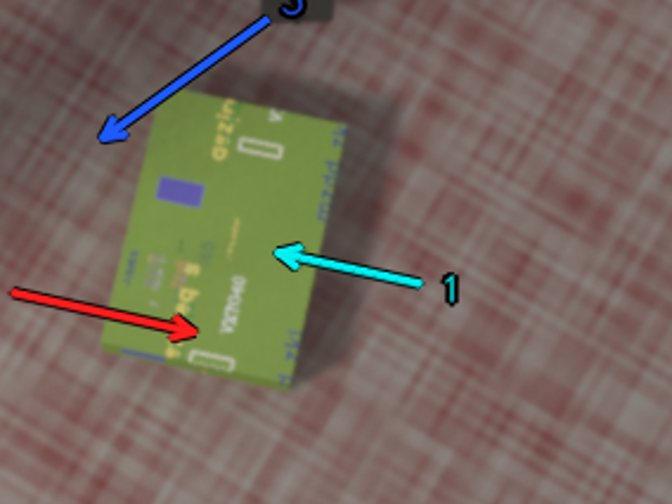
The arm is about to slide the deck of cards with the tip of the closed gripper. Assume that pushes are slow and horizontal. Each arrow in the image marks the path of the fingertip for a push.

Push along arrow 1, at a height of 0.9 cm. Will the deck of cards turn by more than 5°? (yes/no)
no
